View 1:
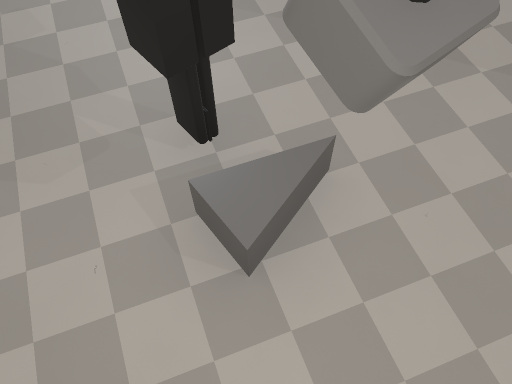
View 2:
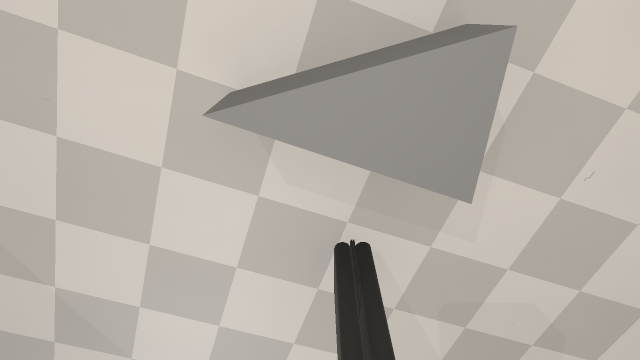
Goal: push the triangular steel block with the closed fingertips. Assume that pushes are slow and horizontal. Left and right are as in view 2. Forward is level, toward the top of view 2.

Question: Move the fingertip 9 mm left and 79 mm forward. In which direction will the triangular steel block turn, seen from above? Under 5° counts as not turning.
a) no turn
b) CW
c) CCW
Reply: b
